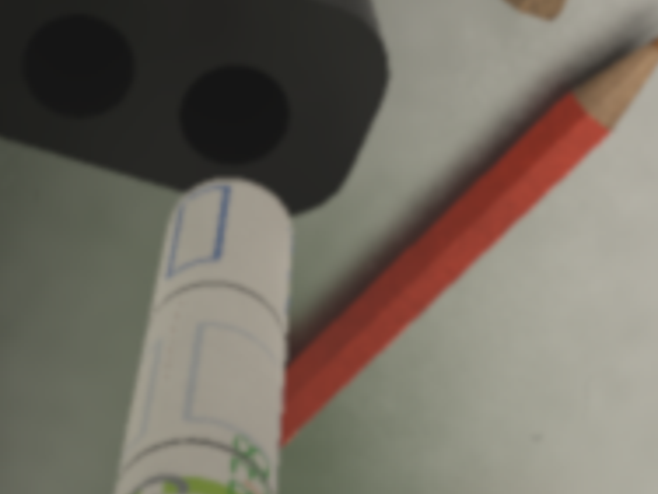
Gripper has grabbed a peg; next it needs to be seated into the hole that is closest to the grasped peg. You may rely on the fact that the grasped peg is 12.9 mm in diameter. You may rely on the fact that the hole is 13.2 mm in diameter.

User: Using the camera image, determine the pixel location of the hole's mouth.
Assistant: (234, 115)
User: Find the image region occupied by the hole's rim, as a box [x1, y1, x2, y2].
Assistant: [179, 64, 289, 165]
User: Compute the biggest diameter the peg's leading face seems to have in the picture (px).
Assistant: 124 px
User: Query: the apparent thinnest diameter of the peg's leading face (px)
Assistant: 110 px
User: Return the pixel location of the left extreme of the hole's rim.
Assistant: (179, 121)
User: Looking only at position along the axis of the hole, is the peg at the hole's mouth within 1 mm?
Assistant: No
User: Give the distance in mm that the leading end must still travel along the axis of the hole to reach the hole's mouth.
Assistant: 30 mm
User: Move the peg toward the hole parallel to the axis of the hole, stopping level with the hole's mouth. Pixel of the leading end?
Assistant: (219, 111)
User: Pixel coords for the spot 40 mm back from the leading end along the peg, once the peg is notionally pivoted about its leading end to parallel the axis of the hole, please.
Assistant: (249, 467)
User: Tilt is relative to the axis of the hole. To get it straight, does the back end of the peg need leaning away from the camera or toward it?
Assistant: Away from the camera
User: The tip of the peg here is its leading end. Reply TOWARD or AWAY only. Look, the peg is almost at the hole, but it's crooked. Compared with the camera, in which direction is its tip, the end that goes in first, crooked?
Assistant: AWAY
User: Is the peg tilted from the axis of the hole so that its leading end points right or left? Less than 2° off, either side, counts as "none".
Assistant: Right
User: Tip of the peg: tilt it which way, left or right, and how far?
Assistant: 6° to the left
